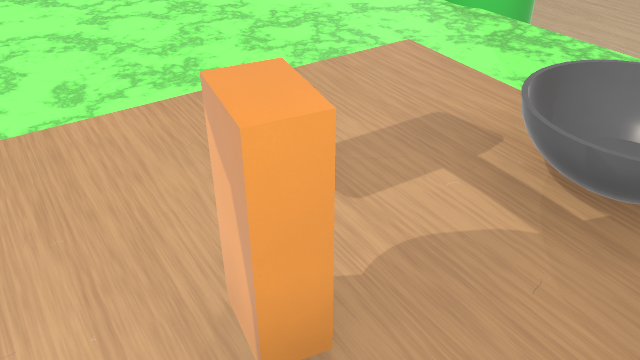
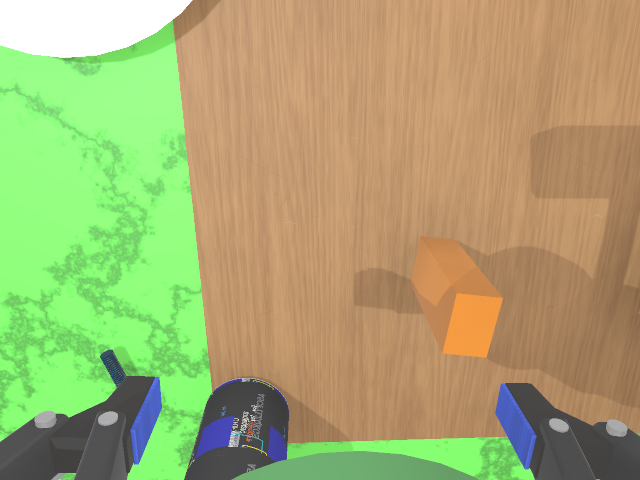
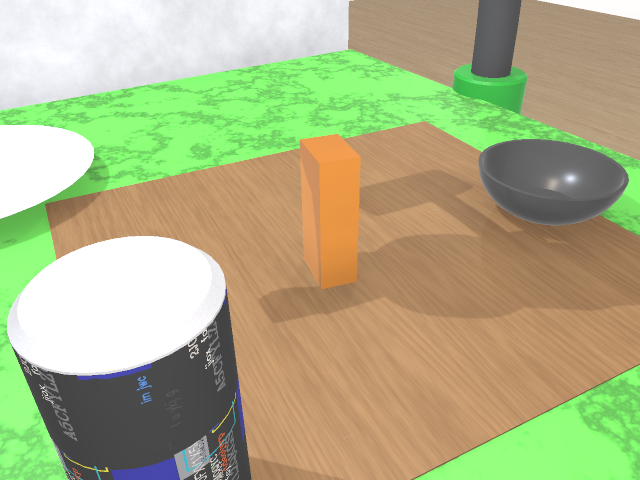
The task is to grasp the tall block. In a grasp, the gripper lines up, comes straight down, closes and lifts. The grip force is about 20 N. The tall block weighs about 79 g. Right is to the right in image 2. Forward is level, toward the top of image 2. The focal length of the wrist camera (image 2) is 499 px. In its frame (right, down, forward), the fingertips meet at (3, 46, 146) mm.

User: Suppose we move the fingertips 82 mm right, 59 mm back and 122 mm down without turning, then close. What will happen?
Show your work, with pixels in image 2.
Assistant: Open fingertips: (379, 341) and (551, 344)
Their height above the table: 86 mm
Way in: clear.
The fingers overlap it by 5 mm from their tips.
Width at the pads: 25 mm
Once gripped, the pads press on it head-on.
Weight: about 79 g
Center of mass: (449, 289), 14 mm horizontally from the middle of where it's gripped
The pads can hold that.
Answer: It's held firmly, and lifts cleanly.
